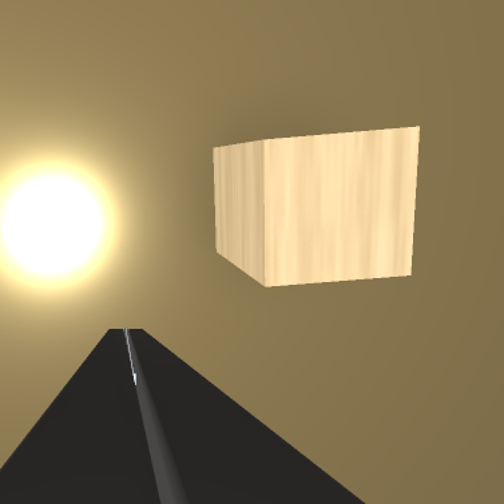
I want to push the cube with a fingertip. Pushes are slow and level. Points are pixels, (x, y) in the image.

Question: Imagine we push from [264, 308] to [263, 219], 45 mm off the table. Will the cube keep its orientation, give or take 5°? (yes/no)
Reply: no
